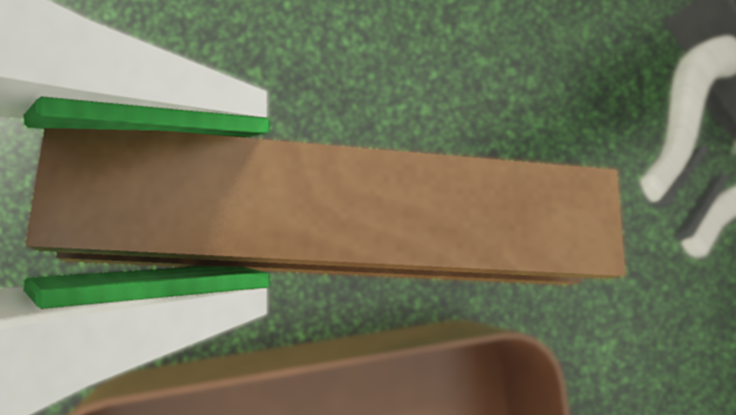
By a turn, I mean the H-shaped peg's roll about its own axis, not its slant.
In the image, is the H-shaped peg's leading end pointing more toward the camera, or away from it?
Away
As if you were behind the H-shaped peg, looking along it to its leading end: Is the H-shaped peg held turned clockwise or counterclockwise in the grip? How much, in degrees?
Counterclockwise, 12.8°
